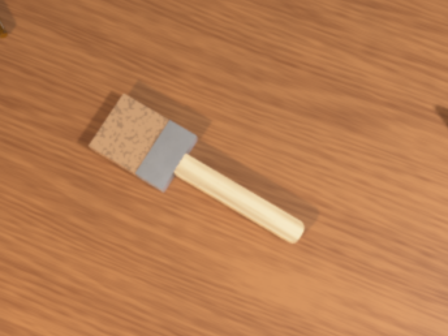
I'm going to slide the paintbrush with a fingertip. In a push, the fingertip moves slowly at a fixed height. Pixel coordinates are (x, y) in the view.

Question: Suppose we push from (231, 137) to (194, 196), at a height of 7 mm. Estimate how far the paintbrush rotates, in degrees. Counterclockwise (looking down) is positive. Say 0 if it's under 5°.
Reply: -24

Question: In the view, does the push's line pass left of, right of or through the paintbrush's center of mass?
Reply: Right of it

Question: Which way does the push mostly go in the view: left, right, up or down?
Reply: down
